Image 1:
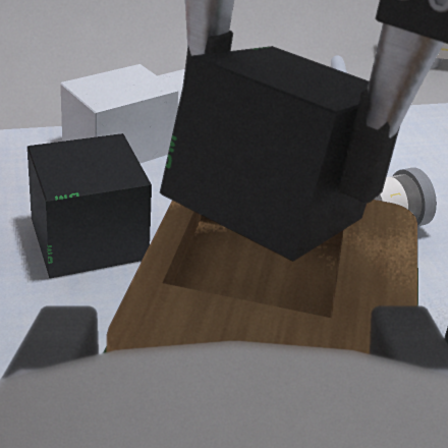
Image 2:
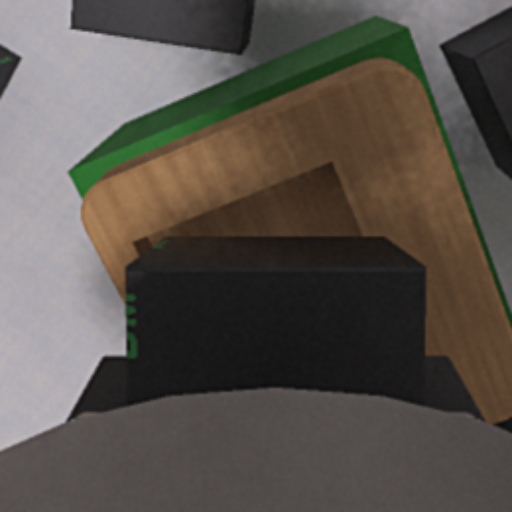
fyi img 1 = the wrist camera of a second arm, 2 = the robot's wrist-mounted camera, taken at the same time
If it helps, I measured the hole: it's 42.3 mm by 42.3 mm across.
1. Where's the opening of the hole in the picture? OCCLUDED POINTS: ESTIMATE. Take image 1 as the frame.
(260, 248)
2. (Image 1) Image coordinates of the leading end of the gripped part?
(264, 207)
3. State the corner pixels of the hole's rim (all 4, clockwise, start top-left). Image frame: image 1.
(202, 191), (345, 218), (331, 318), (162, 283)
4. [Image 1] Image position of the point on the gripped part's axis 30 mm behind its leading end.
(293, 97)
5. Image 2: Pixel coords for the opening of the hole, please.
(273, 295)
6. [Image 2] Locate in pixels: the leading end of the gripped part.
(275, 342)
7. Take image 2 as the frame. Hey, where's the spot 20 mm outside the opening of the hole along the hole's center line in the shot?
(270, 344)
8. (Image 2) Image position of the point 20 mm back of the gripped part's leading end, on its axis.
(275, 377)
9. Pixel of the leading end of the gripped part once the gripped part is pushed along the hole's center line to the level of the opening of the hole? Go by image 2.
(276, 306)
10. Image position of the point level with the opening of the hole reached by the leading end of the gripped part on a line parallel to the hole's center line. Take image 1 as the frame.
(258, 253)
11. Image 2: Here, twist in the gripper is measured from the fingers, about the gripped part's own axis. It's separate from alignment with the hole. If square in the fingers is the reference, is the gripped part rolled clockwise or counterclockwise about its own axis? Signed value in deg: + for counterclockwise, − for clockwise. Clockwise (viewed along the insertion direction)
0
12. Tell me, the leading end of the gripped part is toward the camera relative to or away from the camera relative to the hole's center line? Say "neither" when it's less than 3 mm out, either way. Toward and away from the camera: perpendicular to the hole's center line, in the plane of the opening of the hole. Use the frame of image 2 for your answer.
neither
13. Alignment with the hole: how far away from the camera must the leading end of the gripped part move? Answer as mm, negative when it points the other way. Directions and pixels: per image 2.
-2.3
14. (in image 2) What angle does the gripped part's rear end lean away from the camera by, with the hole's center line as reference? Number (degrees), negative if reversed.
-14
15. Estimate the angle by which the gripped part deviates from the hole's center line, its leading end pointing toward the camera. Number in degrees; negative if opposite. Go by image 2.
-14
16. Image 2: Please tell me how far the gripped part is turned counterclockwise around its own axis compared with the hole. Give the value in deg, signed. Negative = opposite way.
-23
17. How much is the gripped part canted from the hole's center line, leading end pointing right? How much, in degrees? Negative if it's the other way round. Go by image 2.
0
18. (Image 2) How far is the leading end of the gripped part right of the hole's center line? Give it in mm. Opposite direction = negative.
+0.9
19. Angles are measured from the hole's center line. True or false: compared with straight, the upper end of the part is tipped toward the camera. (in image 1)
False
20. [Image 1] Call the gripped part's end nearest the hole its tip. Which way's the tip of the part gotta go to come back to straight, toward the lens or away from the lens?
Away
